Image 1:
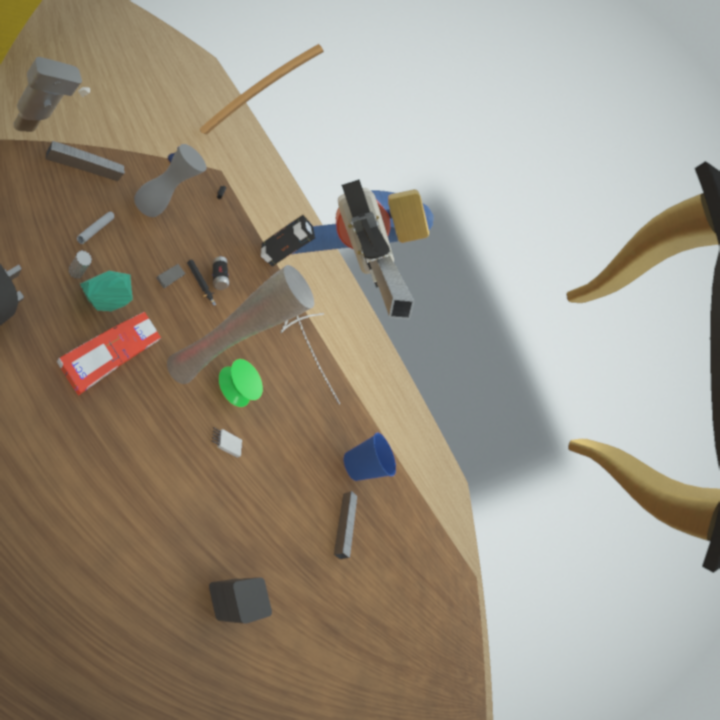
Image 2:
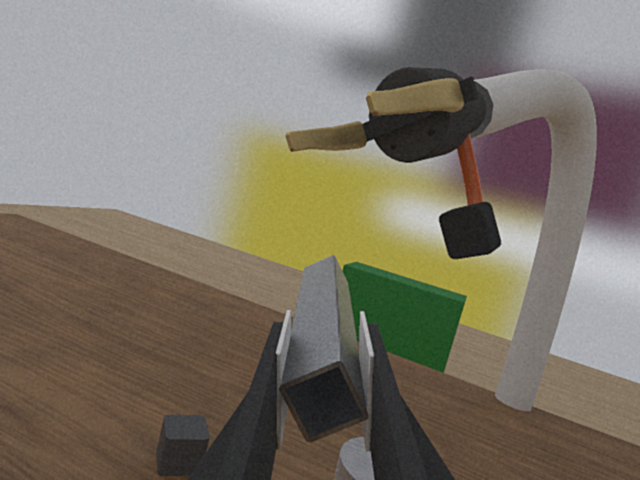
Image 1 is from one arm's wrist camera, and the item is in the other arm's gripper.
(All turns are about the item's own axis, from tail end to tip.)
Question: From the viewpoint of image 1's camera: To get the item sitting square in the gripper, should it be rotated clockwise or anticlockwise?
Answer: anticlockwise
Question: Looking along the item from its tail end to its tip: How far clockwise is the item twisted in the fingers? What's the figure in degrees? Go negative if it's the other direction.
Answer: -26
